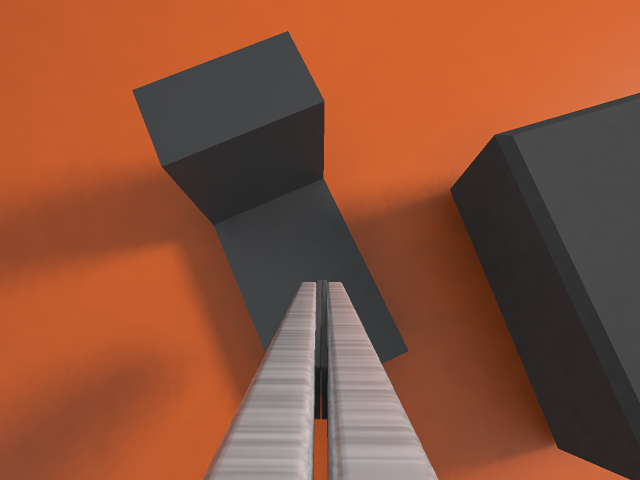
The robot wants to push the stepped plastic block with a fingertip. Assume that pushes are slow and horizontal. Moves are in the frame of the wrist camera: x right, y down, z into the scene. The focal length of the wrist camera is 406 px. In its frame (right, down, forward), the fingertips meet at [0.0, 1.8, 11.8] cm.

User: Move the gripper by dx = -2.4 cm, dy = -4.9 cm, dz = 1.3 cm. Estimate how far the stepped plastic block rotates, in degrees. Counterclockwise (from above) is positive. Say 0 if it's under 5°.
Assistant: 0

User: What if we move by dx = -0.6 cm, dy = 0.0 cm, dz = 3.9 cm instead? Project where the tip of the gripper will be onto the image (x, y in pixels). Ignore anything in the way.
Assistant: [304, 287]

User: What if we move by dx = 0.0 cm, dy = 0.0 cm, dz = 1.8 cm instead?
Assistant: [321, 294]

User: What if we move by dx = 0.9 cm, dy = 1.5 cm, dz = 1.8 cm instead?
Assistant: [349, 341]

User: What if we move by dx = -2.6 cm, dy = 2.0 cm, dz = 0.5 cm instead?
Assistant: [236, 366]

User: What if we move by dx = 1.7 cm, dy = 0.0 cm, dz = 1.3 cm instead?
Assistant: [373, 296]

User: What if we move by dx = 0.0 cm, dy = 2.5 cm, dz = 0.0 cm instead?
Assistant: [321, 390]
